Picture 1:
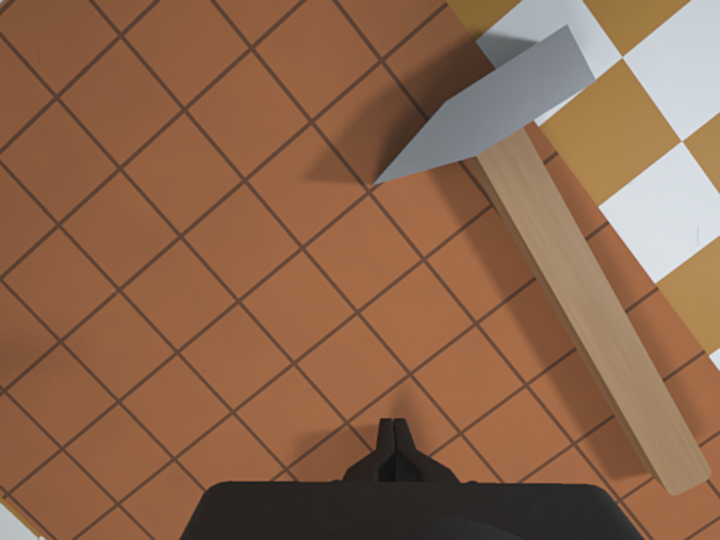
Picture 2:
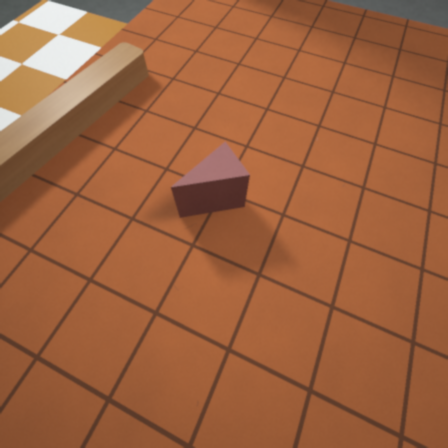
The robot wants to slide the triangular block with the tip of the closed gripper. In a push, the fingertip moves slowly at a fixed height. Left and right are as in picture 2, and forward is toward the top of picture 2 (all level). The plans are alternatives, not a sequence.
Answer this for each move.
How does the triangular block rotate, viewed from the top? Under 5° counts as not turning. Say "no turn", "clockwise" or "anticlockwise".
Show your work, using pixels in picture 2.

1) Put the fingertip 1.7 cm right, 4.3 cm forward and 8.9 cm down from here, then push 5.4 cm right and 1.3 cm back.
Center of mass: (216, 185)
Path: (121, 172) to (202, 189)
Looking along the push, its line passes 1.6 cm right of the center of mass.
Pushing on the right turns it counterclockwise.
Answer: anticlockwise

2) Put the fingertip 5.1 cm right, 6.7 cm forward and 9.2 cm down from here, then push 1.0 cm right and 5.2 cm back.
Center of mass: (216, 185)
Path: (175, 148) to (185, 212)
Looking along the push, its line passes 2.4 cm right of the center of mass.
Pushing on the right turns it counterclockwise.
Answer: anticlockwise

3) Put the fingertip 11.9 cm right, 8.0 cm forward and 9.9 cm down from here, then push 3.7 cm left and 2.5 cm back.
Center of mass: (216, 185)
Path: (268, 142) to (218, 168)
Looking along the push, its line passes 0.8 cm right of the center of mass.
Pushing on the right turns it counterclockwise.
Answer: anticlockwise
